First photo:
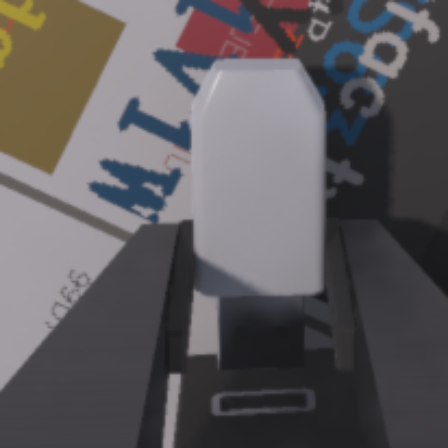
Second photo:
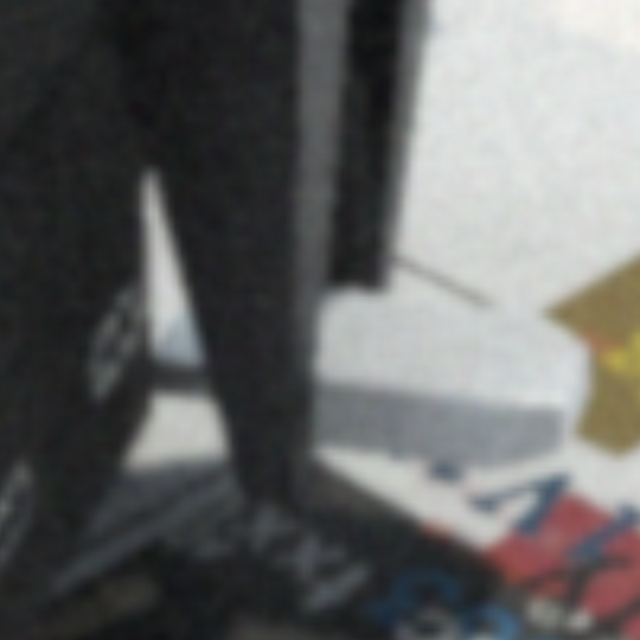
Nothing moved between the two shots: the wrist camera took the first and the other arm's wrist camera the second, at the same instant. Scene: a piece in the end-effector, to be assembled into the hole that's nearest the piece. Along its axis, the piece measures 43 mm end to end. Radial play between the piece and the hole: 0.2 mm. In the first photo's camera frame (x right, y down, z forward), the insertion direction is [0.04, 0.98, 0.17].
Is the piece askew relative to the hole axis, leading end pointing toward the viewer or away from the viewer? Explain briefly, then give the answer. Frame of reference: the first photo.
Leading end at (261, 362)
30 mm back along its center line: (258, 158)
If it were straight, that would be at (251, 155)
The difference has a component of 3.1 px toward the viewer
At about 2.09 px/mm, that's 3.1 / 2.09 = 1.5 mm
Its rear end leans asin(1.5 / 30) = 3° that way, so its leading end points away from the viewer
=> away
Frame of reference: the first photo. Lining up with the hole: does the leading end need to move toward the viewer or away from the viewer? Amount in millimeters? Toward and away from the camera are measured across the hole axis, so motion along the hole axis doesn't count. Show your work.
The first photo: leading end at (261, 362), hole at (263, 402)
The second photo: leading end at (169, 347), hole at (116, 338)
Let g be the gap along the axis, d the offset away from the first photo's camera, and s the offset to the right in the first photo
s ≈ 0.0 mm
In the first photo it looks 5.3 mm out along the axis: 0.9 g + 0.44 d = 5.3
In the second photo it looks 0.1 mm across the axis (down is positive): 0.81 d + 0.59 s = 0.1
Solving: g = 5.8 mm, d = 0.1 mm
=> toward, 0.1 mm
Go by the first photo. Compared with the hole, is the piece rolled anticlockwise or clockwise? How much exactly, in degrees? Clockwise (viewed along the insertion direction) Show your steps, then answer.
Across its leading end, its midline runs from (218, 363) to (304, 361)
Matched to the hole, that would run from (218, 363) to (304, 361)
So it's rolled about 0°
=> 0°
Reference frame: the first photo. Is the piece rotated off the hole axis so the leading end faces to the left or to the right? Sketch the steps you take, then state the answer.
Leading end at (261, 362)
30 mm back along its center line: (258, 158)
If it were straight, that would be at (251, 155)
The difference has a component of 7.2 px to the right
At about 7.38 px/mm, that's 7.2 / 7.38 = 1.0 mm
Its rear end leans asin(1.0 / 30) = 2° that way, so its leading end points to the left
=> left
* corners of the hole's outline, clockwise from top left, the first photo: (220, 396), (306, 392), (308, 407), (219, 412)
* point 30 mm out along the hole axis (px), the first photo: (253, 197)
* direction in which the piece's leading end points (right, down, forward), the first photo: [0.01, 0.98, 0.22]
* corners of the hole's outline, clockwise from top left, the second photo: (134, 289), (136, 326), (98, 388), (96, 350)
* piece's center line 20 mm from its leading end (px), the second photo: (351, 370)
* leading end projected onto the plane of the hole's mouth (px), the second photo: (116, 339)
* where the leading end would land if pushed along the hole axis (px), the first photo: (263, 401)
